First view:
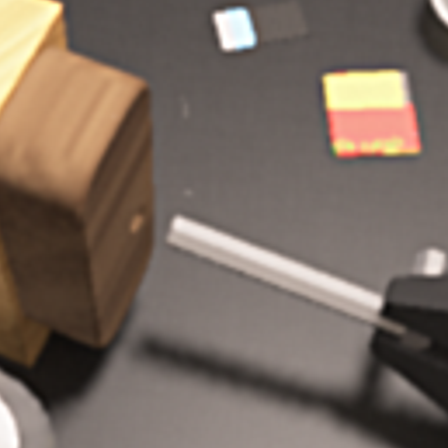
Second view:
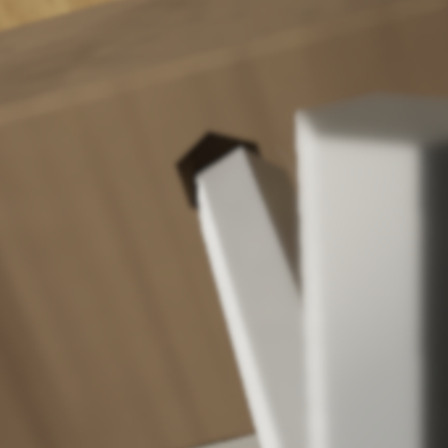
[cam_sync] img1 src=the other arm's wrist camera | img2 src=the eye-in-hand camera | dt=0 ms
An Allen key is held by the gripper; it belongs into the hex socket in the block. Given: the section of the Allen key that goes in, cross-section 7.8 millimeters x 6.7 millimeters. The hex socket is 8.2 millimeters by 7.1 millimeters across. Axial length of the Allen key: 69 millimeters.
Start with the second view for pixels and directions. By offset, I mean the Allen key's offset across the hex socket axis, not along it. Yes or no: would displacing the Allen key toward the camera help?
No

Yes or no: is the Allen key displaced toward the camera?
Yes

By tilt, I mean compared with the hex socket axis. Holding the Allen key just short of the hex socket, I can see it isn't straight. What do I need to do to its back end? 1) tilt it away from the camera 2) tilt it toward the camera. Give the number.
1

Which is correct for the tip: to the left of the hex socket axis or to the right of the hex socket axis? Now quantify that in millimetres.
Right, 2 mm

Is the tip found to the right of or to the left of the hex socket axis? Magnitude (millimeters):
Right, 2 mm

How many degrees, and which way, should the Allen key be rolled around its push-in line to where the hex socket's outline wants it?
14° counterclockwise.

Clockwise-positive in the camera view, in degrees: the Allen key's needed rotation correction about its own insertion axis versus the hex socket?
-14°

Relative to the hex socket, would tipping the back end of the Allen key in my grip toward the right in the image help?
No

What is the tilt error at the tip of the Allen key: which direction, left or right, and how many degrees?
Left, 7°
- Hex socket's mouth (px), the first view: [138, 217]
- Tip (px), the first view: [170, 229]
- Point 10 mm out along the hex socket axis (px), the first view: [176, 232]
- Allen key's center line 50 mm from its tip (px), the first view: [359, 304]
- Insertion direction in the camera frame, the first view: [-0.91, -0.37, 0.18]
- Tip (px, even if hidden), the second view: [243, 195]
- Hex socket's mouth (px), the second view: [223, 175]
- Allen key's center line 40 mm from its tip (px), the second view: [318, 404]
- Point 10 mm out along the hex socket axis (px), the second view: [219, 227]
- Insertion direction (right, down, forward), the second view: [-0.06, -0.56, 0.83]
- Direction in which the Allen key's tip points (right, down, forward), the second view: [-0.19, -0.46, 0.87]
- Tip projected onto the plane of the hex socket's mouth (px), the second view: [245, 156]
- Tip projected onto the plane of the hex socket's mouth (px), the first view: [140, 218]

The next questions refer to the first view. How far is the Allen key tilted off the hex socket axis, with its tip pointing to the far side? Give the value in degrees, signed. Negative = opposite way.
-10

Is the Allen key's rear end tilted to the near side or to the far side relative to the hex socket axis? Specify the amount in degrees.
Far side, 10°
